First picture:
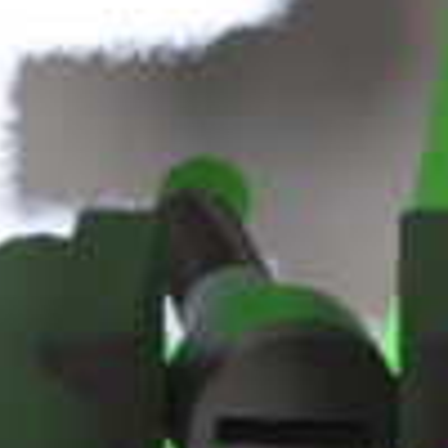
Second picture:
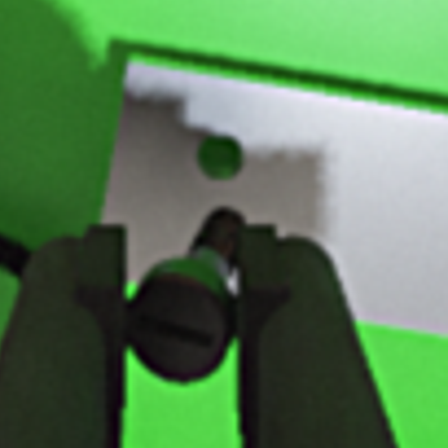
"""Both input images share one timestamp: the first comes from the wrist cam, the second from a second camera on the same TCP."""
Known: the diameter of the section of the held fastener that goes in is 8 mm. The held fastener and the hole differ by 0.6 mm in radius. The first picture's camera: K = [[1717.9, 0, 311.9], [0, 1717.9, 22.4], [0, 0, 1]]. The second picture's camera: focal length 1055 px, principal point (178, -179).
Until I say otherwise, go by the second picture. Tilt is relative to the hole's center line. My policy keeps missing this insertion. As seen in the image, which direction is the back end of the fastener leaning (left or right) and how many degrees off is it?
Left, 13 degrees
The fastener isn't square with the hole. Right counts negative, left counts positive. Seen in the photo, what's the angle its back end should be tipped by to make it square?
-13°
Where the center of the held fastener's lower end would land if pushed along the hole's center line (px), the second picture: (221, 180)
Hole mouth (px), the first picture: (203, 202)
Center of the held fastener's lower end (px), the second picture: (226, 228)
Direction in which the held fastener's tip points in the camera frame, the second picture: [0.23, 0.00, 0.97]
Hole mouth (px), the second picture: (220, 157)
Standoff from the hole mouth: 21.5 mm
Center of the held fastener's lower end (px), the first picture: (189, 228)
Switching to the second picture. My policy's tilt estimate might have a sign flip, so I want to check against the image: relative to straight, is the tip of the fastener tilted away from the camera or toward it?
The tip is tilted away from the camera.
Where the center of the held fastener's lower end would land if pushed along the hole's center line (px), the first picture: (201, 158)
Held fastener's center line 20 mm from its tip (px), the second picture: (201, 278)
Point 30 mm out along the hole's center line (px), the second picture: (227, 224)
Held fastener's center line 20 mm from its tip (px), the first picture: (238, 324)
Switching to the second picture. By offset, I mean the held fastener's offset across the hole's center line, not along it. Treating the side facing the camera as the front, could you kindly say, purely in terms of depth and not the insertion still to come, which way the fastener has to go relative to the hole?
Toward the front
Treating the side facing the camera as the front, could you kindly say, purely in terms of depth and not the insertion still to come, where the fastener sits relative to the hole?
Behind it
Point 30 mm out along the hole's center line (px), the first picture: (186, 315)
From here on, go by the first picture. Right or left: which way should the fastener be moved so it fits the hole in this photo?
right
